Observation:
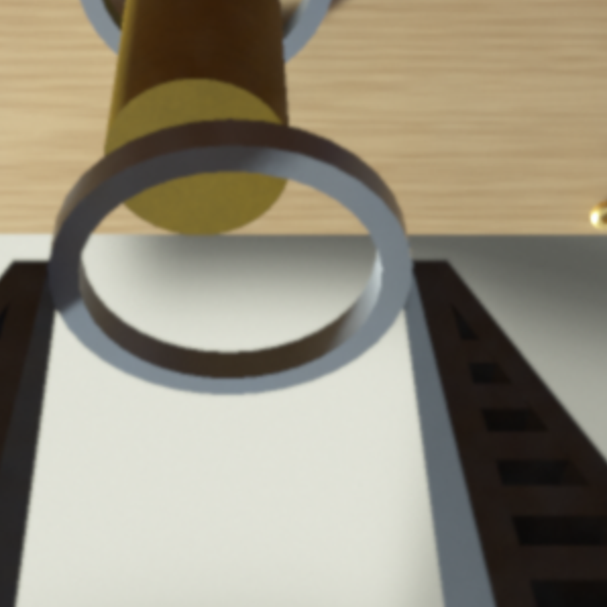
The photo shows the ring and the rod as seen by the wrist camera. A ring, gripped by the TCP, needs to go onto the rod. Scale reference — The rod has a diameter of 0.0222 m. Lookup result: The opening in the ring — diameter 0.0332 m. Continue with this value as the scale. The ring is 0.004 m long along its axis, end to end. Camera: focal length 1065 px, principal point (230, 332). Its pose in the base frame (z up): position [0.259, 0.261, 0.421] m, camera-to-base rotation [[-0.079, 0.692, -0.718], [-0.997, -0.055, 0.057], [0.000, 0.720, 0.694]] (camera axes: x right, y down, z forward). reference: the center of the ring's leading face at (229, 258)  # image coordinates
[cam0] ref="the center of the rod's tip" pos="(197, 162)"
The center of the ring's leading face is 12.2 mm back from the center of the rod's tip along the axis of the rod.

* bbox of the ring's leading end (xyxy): [52, 118, 407, 366]
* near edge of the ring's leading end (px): (235, 116)
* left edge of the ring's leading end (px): (53, 256)
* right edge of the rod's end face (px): (291, 164)
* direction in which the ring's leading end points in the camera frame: [-0.01, -0.76, 0.65]
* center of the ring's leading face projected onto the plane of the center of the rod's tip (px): (229, 192)

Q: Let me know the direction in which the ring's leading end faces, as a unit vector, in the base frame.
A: [-0.99, 0.09, -0.10]

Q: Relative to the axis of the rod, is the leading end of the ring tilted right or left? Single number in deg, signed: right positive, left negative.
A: -1

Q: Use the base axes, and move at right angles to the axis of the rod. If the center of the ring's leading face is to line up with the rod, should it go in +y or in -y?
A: +y

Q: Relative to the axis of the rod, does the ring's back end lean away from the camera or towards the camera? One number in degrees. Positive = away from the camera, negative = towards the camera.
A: 6

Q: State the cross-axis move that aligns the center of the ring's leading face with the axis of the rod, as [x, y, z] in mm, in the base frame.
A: [0.3, 3.8, -4.5]

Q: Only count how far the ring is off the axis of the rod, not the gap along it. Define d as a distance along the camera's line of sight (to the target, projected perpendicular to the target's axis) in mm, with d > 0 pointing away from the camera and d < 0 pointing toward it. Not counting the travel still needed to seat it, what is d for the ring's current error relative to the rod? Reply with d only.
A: 4.4
